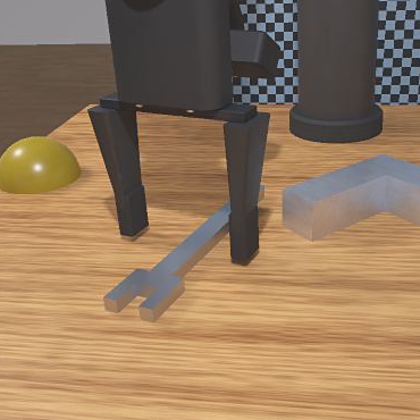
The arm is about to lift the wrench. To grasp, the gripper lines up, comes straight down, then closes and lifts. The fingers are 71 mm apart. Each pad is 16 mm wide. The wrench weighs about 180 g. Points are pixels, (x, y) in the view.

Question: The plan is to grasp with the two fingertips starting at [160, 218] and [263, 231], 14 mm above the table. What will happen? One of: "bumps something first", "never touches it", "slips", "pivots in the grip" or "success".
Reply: never touches it
